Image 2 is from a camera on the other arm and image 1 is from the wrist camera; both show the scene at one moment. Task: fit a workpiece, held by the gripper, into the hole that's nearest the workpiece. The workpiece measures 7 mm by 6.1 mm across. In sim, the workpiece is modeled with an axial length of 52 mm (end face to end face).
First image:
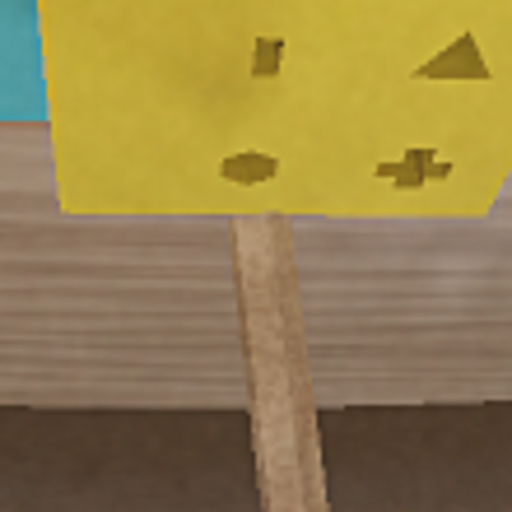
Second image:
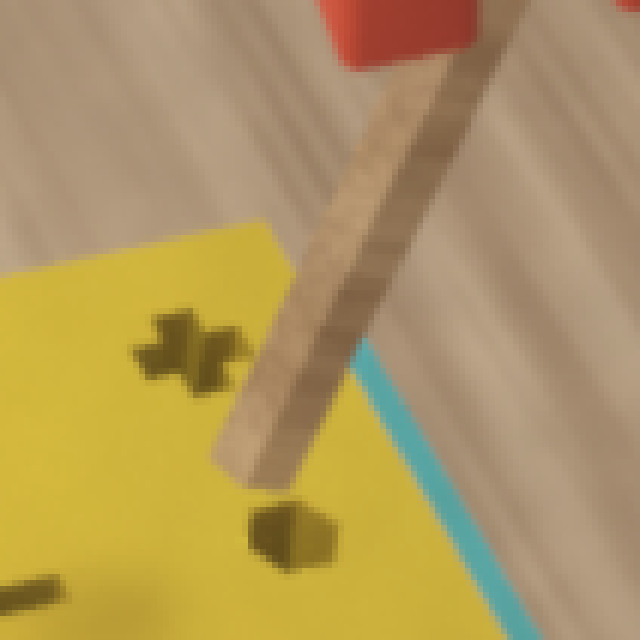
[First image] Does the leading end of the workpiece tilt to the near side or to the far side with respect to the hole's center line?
Near side
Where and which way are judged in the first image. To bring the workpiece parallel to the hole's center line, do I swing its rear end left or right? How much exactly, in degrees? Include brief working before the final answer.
Leading end at (258, 218)
30 mm back along its center line: (293, 497)
If it were straight, that would be at (272, 491)
The difference has a component of 21.1 px right
At about 9.98 px/mm, that's 21.1 / 9.98 = 2.1 mm
Its rear end leans asin(2.1 / 30) = 4° that way, so its leading end points left
=> Left, 4 deg
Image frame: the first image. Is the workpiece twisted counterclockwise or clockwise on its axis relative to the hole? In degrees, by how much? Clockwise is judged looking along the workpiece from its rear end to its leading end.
Clockwise, 8 deg
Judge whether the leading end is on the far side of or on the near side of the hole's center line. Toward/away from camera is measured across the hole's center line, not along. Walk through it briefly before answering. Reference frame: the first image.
The first image: leading end at (258, 218), hole at (248, 168)
The second image: leading end at (252, 464), hole at (292, 535)
Let g be the gap along the axis, d the offset away from the first image's camera, and s the offset to the right in the first image
s ≈ 0.7 mm
In the first image it looks 5.4 mm out along the axis: 0.85 g + 0.52 d = 5.4
In the second image it looks -3.7 mm across the axis (right is positive): 0.8 d - 0.6 s = -3.7
Solving: g = 8.9 mm, d = -4.1 mm
=> Near side
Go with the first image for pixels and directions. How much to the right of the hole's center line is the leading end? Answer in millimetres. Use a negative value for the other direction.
0.7
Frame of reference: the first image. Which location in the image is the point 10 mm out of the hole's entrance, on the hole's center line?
(252, 246)
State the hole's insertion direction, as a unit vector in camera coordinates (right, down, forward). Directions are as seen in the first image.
[-0.06, -0.84, 0.54]
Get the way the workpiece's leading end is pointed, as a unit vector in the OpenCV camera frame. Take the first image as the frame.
[-0.12, -0.97, 0.22]
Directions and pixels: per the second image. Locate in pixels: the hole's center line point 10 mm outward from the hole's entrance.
(309, 443)
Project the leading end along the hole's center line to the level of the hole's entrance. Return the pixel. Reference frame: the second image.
(239, 544)
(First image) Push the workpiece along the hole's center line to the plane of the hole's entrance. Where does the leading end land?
(254, 149)
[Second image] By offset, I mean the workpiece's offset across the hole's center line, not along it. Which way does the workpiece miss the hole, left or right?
left
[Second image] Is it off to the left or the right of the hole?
left
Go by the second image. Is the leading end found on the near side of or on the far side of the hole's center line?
Near side
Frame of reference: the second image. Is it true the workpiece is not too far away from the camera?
Yes
